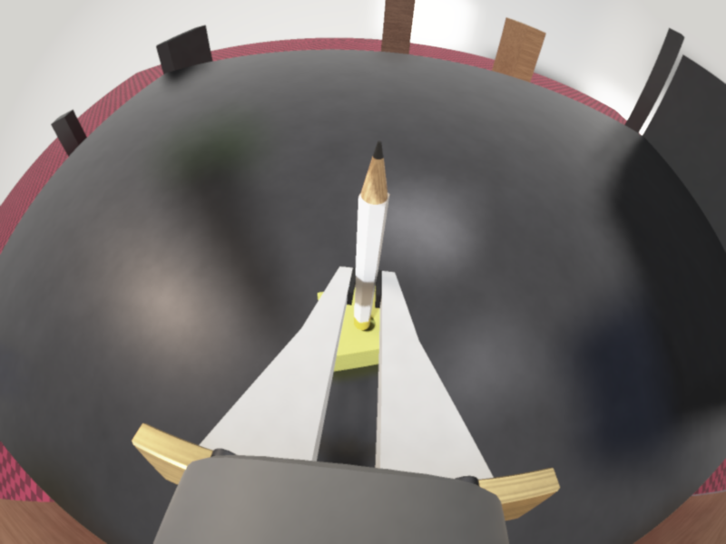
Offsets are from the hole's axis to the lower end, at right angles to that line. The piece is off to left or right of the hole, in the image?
Left
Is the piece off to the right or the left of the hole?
It's off to the left.
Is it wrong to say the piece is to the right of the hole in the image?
Yes
